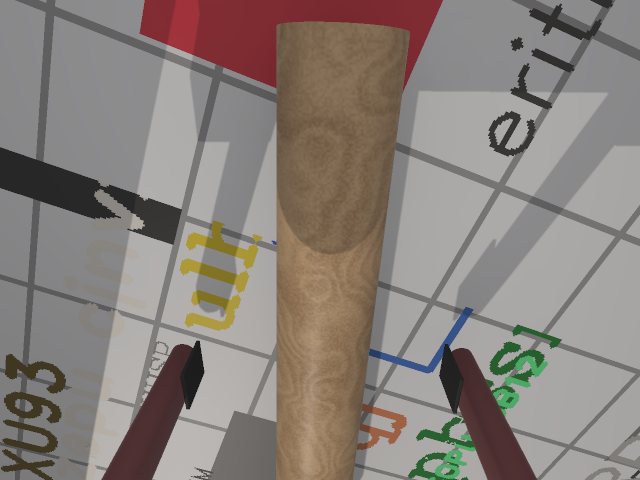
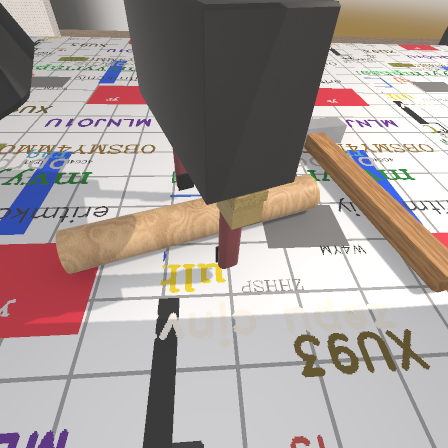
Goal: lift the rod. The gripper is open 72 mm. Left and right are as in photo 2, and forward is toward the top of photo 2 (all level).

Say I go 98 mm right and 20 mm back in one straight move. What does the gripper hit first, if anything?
The rod
